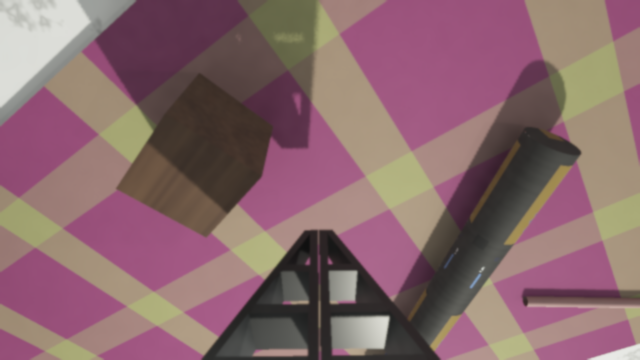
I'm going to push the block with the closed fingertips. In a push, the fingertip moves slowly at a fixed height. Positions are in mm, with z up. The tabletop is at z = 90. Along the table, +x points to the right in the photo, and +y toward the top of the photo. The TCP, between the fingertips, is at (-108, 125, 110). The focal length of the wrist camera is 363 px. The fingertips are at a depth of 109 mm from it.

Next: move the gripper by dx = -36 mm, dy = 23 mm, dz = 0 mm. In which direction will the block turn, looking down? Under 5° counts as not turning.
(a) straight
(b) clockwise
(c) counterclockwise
b

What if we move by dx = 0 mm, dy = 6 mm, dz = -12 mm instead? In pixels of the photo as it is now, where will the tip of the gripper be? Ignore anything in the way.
(318, 198)

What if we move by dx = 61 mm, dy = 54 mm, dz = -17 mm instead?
(555, 38)

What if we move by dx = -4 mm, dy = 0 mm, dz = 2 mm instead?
(306, 245)

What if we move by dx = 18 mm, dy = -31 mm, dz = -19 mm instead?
(364, 265)

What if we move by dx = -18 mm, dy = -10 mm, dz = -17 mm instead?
(266, 228)

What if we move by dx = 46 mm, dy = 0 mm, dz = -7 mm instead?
(462, 223)

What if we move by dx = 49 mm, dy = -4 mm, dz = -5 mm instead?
(473, 237)
